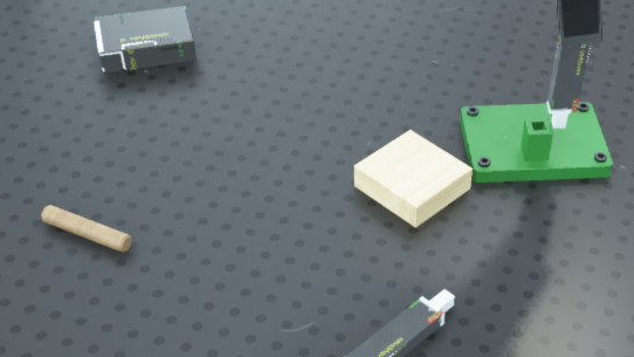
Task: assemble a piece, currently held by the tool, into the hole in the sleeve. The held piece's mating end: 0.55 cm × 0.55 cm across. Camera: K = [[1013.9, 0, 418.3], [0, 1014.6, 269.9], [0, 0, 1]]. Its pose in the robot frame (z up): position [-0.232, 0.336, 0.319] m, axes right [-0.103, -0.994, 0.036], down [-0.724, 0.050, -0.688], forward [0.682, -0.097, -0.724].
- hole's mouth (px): (538, 125)
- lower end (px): (558, 124)
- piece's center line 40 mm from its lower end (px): (571, 56)
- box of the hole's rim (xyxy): [531, 121, 546, 130]
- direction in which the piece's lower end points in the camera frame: [-0.04, 0.64, 0.77]
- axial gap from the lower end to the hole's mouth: 1.1 mm
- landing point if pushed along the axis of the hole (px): (557, 126)
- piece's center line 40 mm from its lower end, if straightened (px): (570, 52)
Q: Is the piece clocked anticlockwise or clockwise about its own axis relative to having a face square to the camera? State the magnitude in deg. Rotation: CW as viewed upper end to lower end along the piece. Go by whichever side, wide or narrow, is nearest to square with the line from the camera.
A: Can't tell exactly from this view: somewhere between 7° clockwise and 31° anticlockwise. I'd look again from closer, or from another side.
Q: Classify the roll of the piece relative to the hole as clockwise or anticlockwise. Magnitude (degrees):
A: Hard to tell from this view: probably between 32° clockwise and 5° anticlockwise. A closer look or another angle would help.
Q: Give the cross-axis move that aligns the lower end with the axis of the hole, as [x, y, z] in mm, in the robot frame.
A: [0.9, 8.9, 0.0]
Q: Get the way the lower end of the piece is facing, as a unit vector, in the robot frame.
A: [0.07, 0.00, -1.00]
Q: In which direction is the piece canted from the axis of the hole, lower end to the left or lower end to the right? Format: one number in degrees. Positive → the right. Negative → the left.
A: -1
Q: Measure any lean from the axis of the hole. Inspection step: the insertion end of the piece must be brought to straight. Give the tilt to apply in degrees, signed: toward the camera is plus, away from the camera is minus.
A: 4°
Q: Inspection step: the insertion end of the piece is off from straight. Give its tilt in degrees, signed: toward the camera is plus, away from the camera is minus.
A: -4°
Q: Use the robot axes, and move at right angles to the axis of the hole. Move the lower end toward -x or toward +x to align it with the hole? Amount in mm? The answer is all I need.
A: +x, 0.9 mm
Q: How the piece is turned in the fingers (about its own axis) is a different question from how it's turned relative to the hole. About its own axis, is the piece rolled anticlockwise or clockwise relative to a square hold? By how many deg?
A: Can't tell exactly from this view: probably between 1° clockwise and 36° anticlockwise. A closer look or another angle would help.
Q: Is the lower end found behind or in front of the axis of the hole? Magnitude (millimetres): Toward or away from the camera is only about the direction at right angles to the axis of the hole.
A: behind, 1.7 mm
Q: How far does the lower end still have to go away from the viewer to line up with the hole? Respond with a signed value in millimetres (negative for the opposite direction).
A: -1.7
